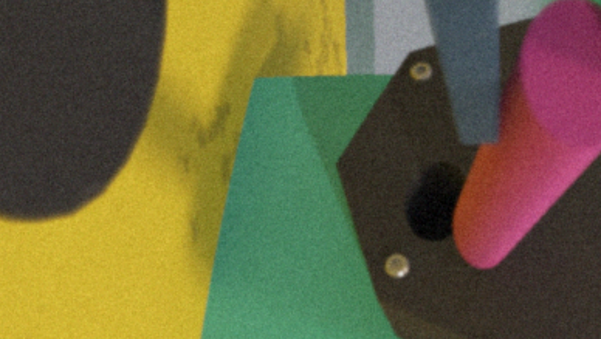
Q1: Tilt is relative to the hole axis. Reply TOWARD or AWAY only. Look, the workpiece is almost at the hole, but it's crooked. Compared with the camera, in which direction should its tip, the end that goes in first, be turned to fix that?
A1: TOWARD
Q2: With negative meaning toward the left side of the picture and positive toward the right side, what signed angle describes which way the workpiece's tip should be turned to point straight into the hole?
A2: +7°
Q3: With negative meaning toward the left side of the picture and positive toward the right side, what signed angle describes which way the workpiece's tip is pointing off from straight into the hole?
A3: -7°
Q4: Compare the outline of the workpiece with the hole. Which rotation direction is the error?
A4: Counterclockwise
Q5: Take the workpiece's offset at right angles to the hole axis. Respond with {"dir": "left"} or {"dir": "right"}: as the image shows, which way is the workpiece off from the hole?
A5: {"dir": "right"}
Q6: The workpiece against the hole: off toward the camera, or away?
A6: toward the camera
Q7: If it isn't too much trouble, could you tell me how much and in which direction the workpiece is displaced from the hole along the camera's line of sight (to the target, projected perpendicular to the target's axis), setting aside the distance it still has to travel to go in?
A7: 9.5 mm toward the camera
